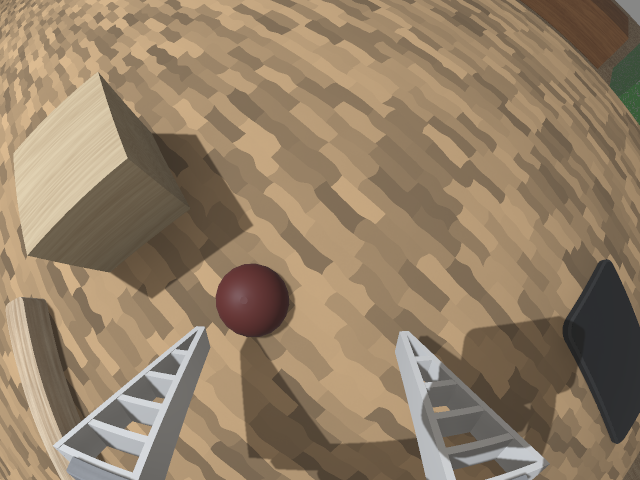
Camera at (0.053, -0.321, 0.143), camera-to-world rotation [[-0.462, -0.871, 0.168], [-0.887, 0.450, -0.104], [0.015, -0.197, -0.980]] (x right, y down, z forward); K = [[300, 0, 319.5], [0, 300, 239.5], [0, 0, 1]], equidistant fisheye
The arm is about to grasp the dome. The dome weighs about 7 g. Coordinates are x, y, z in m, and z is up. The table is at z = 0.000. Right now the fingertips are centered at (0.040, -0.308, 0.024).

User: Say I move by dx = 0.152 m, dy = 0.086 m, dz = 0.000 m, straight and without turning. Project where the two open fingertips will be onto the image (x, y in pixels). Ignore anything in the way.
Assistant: (32, 158) and (109, 143)

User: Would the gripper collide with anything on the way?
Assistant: Yes.
